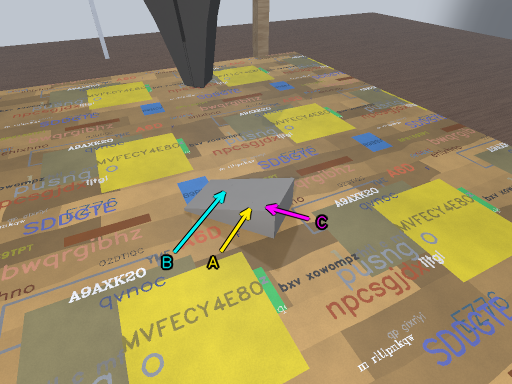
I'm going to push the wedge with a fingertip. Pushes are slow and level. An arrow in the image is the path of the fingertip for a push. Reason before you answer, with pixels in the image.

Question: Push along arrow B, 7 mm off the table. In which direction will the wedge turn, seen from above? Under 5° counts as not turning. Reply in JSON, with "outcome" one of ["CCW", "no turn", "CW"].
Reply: Center of mass: (250, 202)
Path: (175, 251) to (223, 193)
Looking along the push, its line passes 29 mm left of the center of mass.
Pushing on the left turns it clockwise.
Answer: {"outcome": "CW"}
